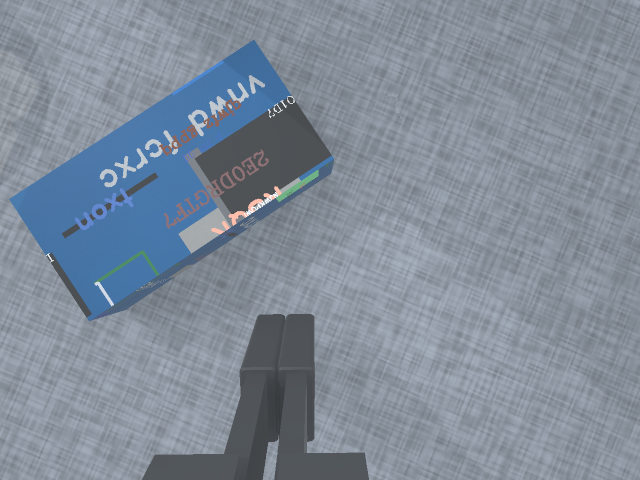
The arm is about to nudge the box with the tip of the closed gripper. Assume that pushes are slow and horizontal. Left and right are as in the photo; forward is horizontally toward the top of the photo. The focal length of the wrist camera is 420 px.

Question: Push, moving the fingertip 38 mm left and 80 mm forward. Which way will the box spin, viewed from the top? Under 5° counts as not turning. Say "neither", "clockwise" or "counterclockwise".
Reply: counterclockwise

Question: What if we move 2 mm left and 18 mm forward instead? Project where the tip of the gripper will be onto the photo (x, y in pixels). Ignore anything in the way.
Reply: (281, 290)
